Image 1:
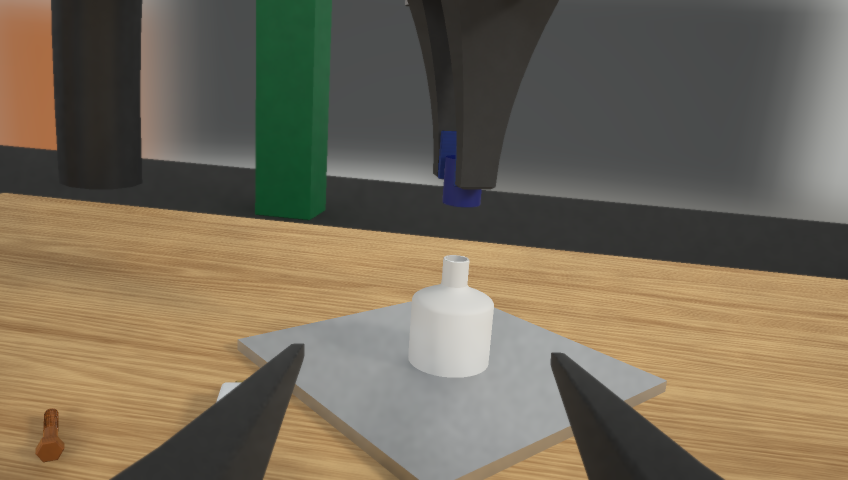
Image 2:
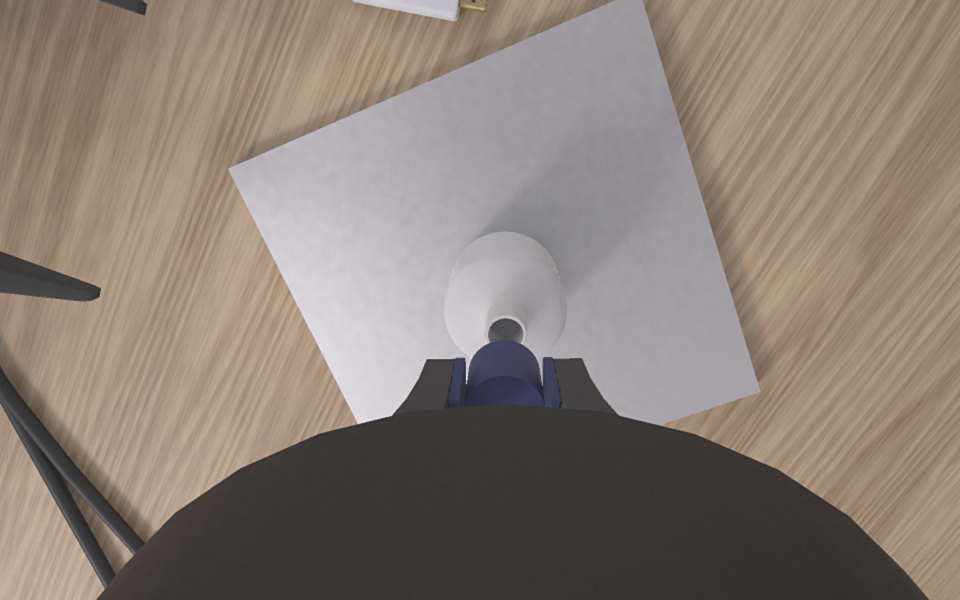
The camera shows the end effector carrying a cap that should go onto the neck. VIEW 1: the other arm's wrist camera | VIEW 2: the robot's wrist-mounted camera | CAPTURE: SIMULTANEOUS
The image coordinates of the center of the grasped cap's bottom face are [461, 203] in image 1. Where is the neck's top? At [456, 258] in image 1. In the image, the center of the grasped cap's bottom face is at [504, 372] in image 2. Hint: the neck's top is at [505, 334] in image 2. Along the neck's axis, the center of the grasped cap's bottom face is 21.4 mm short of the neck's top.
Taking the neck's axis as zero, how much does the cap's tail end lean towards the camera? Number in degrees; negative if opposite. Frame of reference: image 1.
0
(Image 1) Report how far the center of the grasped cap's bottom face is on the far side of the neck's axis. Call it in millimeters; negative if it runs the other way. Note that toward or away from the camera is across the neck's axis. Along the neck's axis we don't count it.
-0.4
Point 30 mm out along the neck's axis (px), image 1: [462, 180]
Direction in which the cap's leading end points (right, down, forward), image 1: [-0.07, 0.97, 0.24]
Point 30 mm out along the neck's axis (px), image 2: [506, 392]
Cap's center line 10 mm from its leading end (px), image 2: [504, 395]
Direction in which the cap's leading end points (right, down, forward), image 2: [0.03, -0.30, 0.95]
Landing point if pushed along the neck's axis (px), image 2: [503, 334]
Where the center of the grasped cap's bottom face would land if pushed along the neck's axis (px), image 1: [456, 258]
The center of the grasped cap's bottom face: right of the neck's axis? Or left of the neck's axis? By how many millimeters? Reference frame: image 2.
0.4 mm left
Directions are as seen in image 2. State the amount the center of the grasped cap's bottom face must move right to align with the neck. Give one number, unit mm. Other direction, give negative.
0.4
